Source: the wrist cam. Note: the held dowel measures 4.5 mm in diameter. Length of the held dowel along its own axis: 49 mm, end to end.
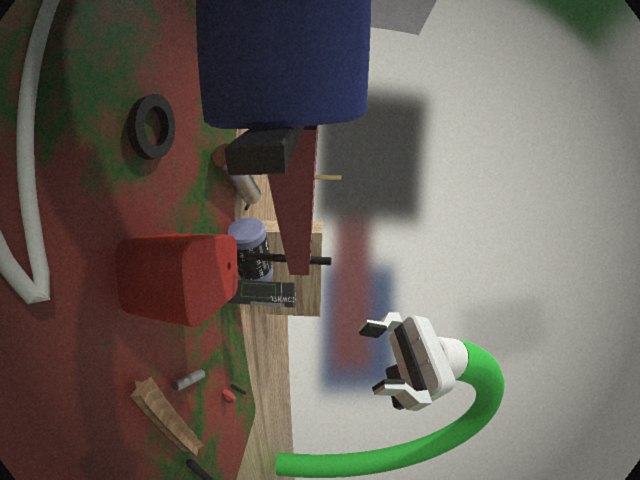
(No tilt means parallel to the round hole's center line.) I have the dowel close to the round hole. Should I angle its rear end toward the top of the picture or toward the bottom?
Top
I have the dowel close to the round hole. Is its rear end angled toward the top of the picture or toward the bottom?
Bottom
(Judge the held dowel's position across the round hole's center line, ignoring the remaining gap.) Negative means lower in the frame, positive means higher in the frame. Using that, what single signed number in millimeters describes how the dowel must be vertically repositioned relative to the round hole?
-7 mm
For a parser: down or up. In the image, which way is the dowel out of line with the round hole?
up
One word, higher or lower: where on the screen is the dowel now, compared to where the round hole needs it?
higher
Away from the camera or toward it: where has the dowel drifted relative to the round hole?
Away from it
